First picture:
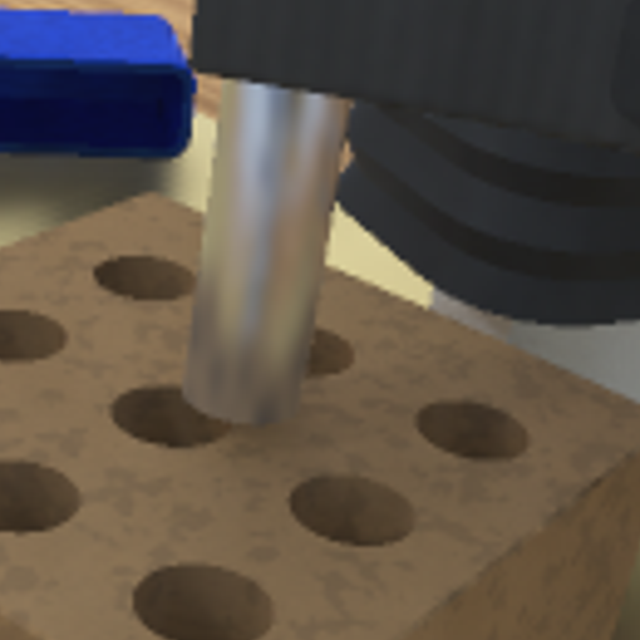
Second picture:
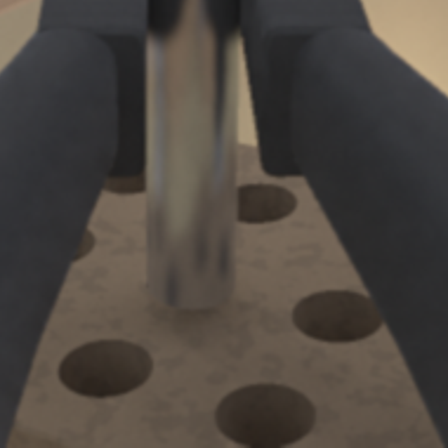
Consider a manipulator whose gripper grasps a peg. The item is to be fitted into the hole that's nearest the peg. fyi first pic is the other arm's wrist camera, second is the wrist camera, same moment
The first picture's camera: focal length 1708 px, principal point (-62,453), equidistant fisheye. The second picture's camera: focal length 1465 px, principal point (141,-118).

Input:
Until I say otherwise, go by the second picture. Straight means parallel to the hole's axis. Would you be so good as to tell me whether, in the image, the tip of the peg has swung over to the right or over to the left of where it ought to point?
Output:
It has swung 3.8° over to the left.
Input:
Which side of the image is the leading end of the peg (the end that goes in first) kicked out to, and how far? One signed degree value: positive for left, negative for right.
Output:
3.8°
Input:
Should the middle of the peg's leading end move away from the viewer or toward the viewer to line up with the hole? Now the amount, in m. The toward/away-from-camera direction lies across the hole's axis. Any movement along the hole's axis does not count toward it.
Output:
0.0058 m away
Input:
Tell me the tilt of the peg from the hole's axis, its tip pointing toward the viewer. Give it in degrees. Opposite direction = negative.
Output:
-0.7
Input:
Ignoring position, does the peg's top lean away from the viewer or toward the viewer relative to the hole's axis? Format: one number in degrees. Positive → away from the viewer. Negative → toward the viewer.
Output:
-0.7
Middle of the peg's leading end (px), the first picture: (241,396)
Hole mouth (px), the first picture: (171,415)
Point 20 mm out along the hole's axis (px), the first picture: (195,202)
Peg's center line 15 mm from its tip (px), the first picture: (266,232)
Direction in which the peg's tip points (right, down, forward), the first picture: [-0.06, 0.88, 0.47]
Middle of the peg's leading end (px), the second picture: (191,283)
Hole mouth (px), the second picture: (188,278)
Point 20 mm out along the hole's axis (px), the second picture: (178,127)
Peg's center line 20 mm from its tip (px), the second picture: (192,128)
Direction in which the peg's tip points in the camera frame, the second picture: [0.00, 0.95, 0.31]
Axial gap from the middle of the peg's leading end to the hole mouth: 0.0029 m
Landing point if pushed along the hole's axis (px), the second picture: (192,305)
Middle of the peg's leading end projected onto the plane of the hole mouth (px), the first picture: (237,425)
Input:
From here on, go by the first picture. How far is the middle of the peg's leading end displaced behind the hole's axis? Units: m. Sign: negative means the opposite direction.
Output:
-0.0002
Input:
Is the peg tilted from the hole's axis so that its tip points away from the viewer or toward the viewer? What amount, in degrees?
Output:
3.7° toward
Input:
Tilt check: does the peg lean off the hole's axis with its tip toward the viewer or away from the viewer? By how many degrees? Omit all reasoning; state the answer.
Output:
3.7° toward
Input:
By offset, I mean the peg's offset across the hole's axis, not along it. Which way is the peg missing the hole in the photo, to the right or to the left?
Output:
It's missing it to the right.
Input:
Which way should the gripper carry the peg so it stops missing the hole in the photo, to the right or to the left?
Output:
It should carry it to the left.
